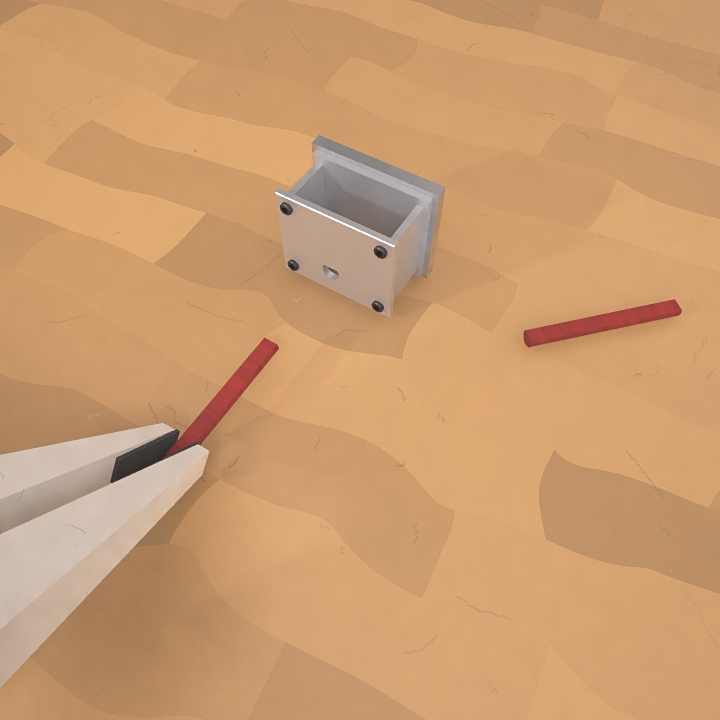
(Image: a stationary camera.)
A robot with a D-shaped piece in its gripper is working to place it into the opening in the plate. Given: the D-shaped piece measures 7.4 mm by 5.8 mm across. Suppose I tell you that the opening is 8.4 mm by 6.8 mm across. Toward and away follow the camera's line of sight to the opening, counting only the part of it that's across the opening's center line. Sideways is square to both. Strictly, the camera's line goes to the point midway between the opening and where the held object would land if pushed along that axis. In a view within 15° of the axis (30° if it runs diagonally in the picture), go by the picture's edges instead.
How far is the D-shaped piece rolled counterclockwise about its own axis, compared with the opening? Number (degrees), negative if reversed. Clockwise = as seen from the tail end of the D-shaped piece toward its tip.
0.0
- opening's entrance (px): (330, 271)
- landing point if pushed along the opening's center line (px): (330, 272)
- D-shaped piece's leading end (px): (271, 343)
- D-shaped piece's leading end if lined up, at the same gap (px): (271, 343)
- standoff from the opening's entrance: 43.4 mm
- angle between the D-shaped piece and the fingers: 39.7 degrees
